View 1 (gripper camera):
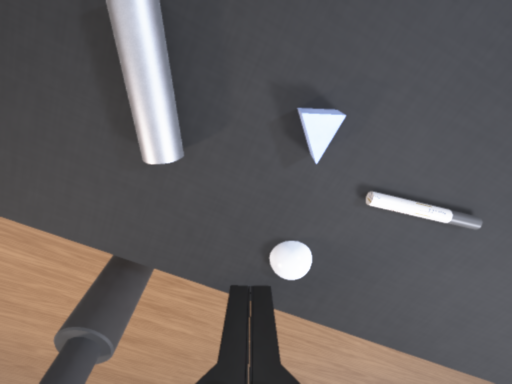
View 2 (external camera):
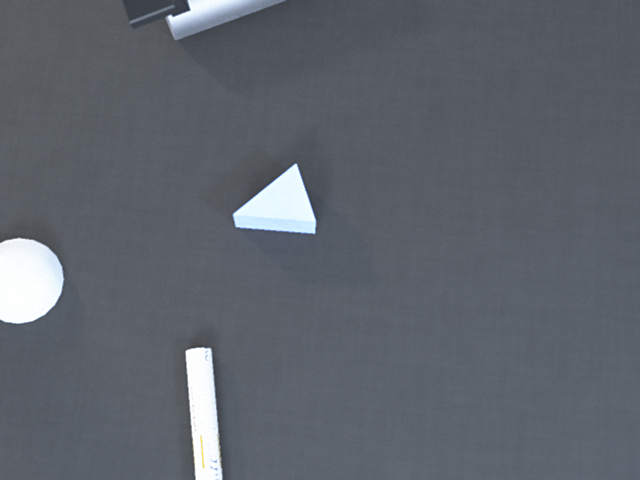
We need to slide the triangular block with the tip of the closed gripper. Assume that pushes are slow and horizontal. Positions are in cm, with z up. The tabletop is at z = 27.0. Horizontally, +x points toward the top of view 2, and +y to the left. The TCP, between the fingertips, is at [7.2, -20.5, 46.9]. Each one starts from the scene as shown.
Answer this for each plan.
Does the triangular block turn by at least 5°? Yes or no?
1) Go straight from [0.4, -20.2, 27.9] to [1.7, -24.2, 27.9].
No
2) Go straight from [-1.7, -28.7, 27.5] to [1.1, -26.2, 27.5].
Yes
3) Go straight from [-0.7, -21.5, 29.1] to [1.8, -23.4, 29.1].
Yes
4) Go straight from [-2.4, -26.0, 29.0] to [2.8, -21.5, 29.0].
Yes
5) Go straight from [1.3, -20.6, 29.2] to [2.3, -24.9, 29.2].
Yes
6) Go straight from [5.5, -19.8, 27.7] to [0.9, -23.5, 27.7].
Yes
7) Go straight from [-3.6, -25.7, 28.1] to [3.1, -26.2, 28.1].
Yes
